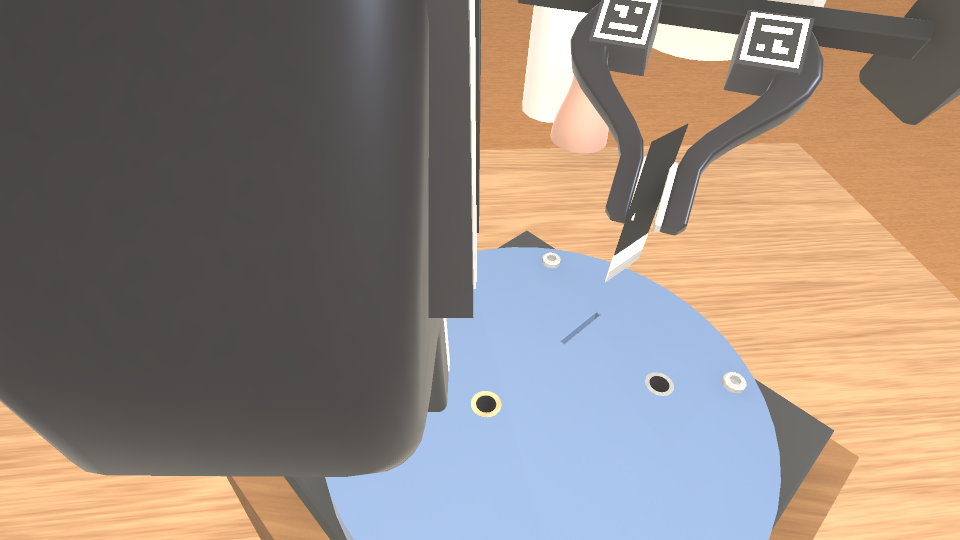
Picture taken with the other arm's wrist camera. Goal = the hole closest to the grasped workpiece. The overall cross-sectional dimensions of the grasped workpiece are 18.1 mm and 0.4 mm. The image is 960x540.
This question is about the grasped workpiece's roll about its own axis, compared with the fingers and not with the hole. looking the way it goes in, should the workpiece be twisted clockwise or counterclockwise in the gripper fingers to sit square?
counterclockwise

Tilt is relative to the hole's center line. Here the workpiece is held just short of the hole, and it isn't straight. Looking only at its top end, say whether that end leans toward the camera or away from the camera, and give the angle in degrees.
Away from the camera, 4°

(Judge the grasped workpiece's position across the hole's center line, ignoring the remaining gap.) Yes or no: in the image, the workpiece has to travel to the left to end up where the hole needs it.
Yes

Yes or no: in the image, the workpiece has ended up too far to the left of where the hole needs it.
No

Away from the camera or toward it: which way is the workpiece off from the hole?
away

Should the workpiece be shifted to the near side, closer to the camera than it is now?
Yes

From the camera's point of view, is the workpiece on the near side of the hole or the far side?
The far side.

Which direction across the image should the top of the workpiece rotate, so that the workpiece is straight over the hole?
Left
